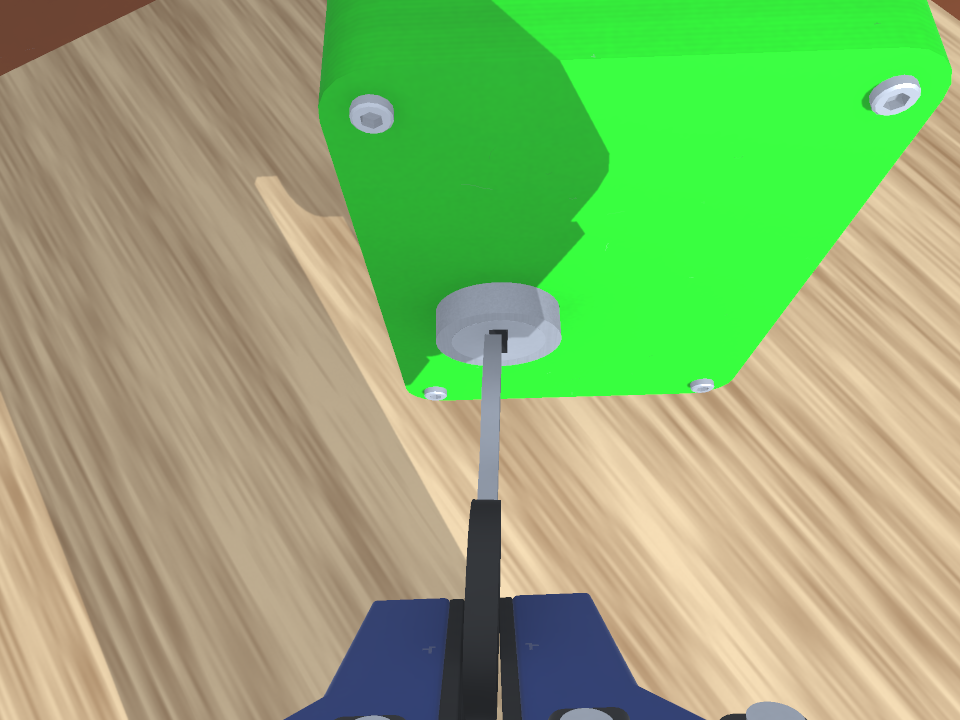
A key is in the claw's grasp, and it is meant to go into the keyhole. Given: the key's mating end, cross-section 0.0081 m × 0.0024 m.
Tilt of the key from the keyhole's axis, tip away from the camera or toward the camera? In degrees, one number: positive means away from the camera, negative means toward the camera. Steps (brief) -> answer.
If it were straight, the key would be seen about 65° from end-on
It's seen about 57° from end-on
Its rear end leans 65 - 57 = 8° toward the camera, so its tip points away from the camera
Answer: 8

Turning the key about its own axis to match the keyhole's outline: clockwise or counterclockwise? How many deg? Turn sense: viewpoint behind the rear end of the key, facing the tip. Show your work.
Across its tip, its midline runs from (484, 338) to (501, 339)
Matched to the keyhole, that would run from (484, 338) to (501, 339)
So it's rolled about 0°
Answer: 0°

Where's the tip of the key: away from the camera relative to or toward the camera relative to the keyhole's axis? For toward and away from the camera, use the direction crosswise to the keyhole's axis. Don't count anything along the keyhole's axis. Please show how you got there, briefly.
Tip at (493, 338), keyhole at (498, 341)
Gap along the axis ≈ 1.3 mm
Pushed straight in, it lands at (493, 330)
Its miss has a component of 10.8 px toward the camera
Scale that way ≈ 2.91 px/mm
Offset = 10.8 / 2.91 = 3.7 mm
Answer: toward

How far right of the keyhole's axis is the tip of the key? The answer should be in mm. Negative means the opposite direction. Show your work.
Tip at (493, 338), keyhole at (498, 341)
Gap along the axis ≈ 1.3 mm
Pushed straight in, it lands at (493, 330)
Its miss has a component of 5.2 px left
Scale that way ≈ 6.78 px/mm
Offset = 5.2 / 6.78 = 0.8 mm
Answer: -0.8

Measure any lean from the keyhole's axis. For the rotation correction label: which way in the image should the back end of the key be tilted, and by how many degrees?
Right, 3°

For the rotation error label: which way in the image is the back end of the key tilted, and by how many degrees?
Left, 3°

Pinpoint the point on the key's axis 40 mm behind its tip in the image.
(483, 626)

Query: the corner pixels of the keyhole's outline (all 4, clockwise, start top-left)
(489, 329), (507, 328), (507, 352), (489, 353)

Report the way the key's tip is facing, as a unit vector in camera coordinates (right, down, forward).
[0.04, -0.86, 0.52]

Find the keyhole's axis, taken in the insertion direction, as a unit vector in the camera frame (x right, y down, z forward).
[-0.02, -0.92, 0.40]

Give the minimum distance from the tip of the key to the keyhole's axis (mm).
3.8 mm
